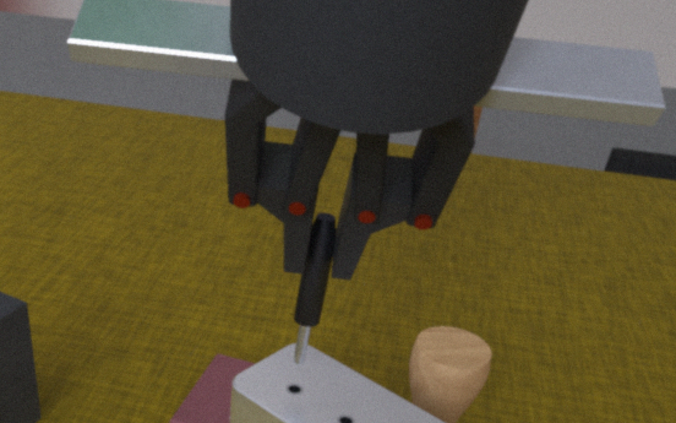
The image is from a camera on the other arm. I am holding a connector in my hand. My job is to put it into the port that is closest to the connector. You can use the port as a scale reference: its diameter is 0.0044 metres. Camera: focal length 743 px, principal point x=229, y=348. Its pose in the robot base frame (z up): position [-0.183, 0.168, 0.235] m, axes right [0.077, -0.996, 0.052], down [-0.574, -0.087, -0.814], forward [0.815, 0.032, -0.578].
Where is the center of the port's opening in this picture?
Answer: x=294, y=389
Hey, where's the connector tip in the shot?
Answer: x=298, y=362
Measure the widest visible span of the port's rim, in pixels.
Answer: 12 px
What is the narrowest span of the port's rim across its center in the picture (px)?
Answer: 8 px
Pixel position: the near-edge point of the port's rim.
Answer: x=294, y=393
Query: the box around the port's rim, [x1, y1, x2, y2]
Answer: [288, 385, 300, 393]
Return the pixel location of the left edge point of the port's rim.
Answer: x=288, y=388
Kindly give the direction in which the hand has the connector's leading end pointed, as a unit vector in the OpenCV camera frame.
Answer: [-0.10, 0.81, 0.58]
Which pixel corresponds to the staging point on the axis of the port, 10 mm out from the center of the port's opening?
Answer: x=297, y=366
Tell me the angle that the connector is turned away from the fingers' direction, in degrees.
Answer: 25°
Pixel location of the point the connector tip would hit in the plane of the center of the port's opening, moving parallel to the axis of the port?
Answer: x=295, y=387
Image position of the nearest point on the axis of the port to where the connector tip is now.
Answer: x=297, y=364
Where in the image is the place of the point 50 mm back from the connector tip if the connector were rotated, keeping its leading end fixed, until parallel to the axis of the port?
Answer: x=315, y=232
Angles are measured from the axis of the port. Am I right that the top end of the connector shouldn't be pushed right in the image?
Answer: Yes
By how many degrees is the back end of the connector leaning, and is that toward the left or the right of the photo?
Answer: 3°, toward the right.
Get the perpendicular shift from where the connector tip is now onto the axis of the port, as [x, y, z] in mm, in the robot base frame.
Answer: [-1.3, 0.2, 0.0]
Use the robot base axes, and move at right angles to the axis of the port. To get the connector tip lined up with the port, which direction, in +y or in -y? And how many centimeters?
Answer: +y, 0.02 cm
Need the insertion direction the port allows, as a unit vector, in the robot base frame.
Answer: [0.00, 0.00, -1.00]
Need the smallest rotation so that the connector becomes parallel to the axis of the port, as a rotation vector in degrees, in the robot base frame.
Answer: [-3, 0, 0]
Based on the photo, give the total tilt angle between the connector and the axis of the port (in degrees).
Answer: 3°
